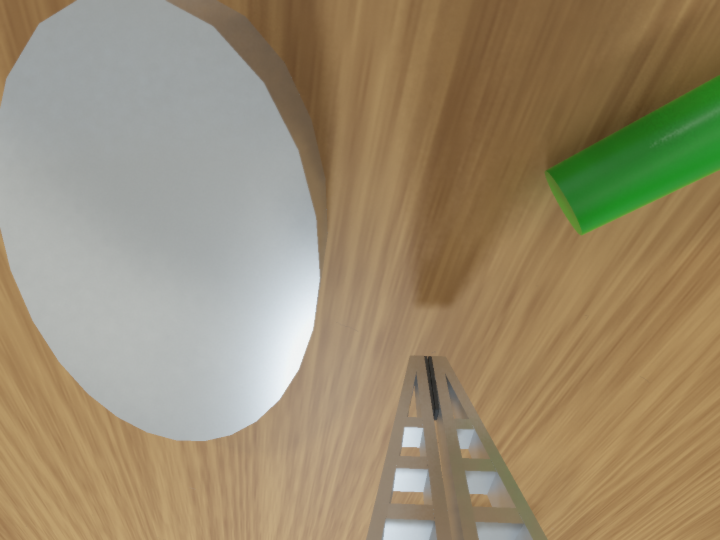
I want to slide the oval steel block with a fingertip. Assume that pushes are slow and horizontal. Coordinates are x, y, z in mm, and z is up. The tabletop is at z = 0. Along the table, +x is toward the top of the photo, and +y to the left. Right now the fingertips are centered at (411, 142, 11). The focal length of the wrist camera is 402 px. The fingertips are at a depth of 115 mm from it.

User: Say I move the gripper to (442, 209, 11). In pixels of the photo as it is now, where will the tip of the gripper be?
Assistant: (165, 273)

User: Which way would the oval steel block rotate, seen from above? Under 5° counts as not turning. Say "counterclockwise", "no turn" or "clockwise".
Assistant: no turn

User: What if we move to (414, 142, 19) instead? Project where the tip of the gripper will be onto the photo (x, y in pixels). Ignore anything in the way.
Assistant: (430, 376)
